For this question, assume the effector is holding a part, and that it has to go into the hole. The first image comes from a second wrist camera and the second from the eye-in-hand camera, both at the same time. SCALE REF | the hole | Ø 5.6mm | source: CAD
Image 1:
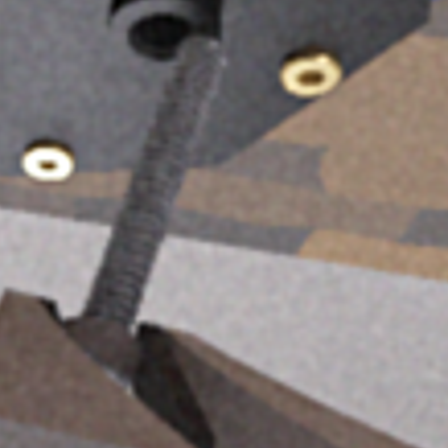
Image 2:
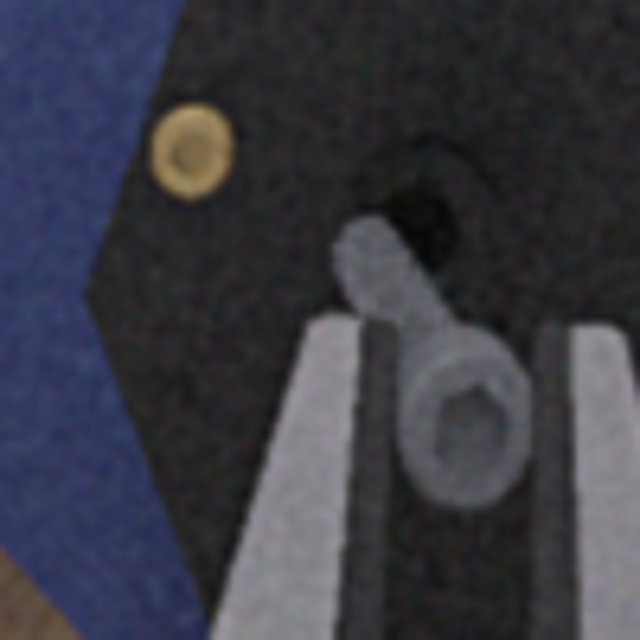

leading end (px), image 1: (202, 52)
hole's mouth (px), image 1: (163, 37)
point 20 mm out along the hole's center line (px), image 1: (148, 196)
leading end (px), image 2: (366, 256)
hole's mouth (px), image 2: (422, 236)
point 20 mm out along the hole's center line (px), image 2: (413, 328)
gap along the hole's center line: 2 mm
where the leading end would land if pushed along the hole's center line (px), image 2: (368, 249)
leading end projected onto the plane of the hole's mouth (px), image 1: (203, 40)
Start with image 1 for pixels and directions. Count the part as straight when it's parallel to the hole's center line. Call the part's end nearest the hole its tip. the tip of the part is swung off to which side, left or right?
right
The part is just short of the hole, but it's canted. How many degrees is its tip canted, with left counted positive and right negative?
-12°
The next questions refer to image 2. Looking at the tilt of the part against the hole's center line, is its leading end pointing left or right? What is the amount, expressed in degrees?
12° left
